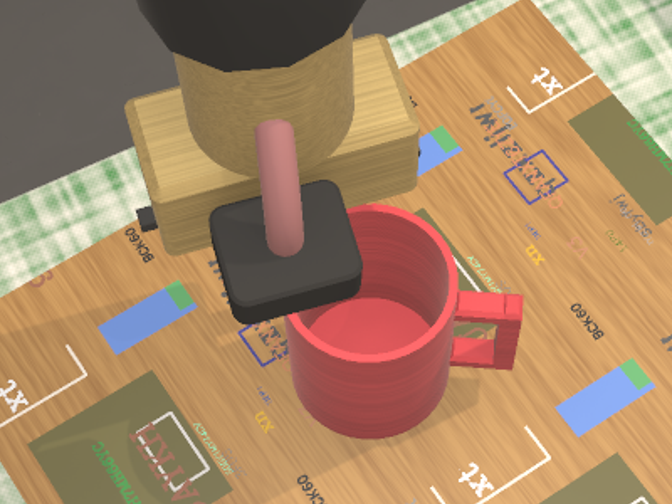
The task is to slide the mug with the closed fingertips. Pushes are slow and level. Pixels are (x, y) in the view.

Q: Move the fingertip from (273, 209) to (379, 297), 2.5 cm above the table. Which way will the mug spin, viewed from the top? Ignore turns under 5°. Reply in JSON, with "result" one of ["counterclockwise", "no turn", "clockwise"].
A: {"result": "clockwise"}
